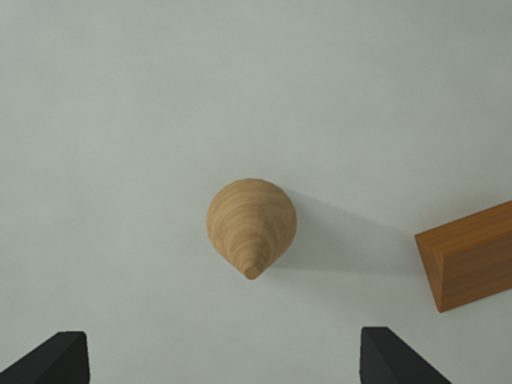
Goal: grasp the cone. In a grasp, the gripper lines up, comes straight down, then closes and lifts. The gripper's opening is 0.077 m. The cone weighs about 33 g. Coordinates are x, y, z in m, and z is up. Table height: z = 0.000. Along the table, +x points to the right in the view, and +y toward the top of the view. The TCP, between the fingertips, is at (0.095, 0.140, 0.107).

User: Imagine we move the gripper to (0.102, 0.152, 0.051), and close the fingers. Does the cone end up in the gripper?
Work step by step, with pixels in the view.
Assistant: Open fingertips: (160, 249) and (340, 247)
Their height above the table: 0.051 m
Way in: clear.
The fingers overlap it by 0.022 m from their tips.
Width at the pads: 0.018 m
Once gripped, the pads press on it about 20° from head-on.
Weight: about 33 g
Center of mass: (251, 233), 0.001 m horizontally from the middle of where it's gripped
The pads can hold that.
Answer: Yes
